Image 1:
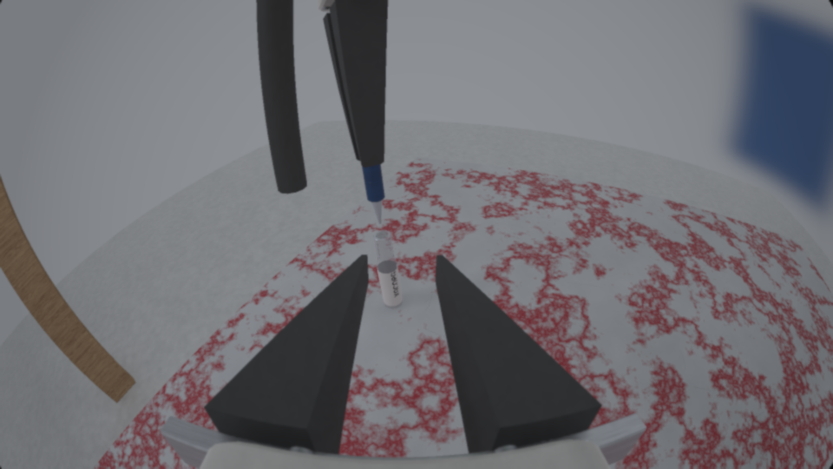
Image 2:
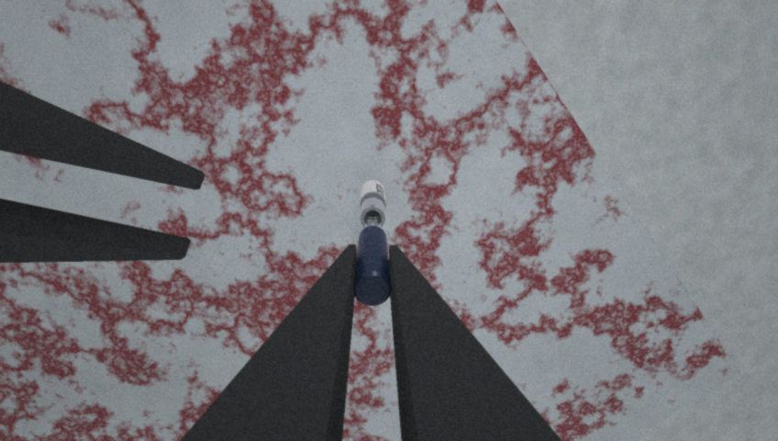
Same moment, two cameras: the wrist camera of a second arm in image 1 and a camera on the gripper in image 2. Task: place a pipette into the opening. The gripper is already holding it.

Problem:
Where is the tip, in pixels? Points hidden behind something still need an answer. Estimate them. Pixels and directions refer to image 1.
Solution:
[380, 223]
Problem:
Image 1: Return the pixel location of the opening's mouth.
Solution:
[381, 235]
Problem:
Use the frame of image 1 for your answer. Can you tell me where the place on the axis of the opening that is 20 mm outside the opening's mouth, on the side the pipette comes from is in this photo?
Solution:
[378, 213]
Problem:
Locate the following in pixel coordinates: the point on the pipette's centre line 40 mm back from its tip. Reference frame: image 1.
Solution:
[372, 176]
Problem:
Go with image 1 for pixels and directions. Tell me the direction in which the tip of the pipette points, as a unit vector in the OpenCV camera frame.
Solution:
[0.07, 0.82, 0.56]
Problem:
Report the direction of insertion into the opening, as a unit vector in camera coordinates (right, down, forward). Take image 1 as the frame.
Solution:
[0.07, 0.82, 0.56]
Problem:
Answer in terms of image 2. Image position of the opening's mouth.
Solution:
[372, 218]
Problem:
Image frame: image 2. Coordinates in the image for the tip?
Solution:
[372, 224]
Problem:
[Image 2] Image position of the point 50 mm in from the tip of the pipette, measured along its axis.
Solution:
[372, 261]
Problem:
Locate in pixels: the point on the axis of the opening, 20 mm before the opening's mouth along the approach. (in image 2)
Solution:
[372, 229]
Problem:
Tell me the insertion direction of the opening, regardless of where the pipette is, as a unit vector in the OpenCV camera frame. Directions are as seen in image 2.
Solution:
[-0.04, -0.29, 0.95]
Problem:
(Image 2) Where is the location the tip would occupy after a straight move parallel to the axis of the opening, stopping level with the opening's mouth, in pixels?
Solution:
[372, 218]
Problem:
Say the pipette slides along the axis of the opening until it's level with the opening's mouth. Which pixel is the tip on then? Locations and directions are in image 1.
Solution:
[381, 235]
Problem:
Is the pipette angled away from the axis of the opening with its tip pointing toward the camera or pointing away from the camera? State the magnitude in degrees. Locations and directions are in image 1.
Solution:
0 degrees
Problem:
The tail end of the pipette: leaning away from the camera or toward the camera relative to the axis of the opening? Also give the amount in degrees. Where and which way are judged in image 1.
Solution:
0 degrees
